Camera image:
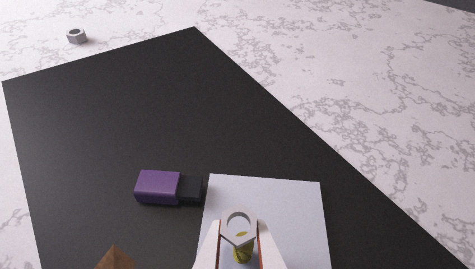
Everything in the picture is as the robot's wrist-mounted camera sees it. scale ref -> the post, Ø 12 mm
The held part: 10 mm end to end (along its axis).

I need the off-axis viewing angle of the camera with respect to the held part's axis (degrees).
11 deg

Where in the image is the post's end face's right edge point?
(254, 242)

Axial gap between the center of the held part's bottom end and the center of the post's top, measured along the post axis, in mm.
5.4 mm

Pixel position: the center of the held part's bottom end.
(238, 227)

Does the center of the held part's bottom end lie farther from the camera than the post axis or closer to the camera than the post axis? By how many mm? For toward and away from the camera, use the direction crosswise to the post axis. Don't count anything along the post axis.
Farther, 5.1 mm

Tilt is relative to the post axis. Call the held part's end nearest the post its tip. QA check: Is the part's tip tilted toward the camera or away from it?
The tip is tilted 12° away from the camera.

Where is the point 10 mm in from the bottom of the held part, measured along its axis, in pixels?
(238, 223)

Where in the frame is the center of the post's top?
(244, 241)

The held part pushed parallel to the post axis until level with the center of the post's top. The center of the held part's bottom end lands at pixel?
(238, 231)

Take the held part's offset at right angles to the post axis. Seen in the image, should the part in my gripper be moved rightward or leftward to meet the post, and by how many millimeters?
Rightward, 3.9 mm

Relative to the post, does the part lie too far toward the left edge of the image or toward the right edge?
It lies too far toward the left edge.
